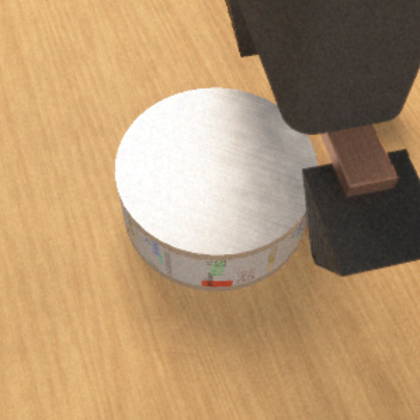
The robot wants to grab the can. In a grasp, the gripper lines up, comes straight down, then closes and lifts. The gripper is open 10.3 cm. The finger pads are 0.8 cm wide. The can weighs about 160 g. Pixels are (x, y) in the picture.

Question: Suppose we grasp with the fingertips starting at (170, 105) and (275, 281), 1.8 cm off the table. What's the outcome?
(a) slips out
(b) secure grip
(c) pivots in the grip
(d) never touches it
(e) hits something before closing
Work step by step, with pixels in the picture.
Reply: Way in: clear.
The fingers overlap it by 1.7 cm from their tips.
Width at the pads: 8.4 cm
Once gripped, the pads press on it head-on.
Weight: about 160 g
Center of mass: (216, 187), 0.1 cm horizontally from the middle of where it's gripped
The pads can hold that.
Answer: b
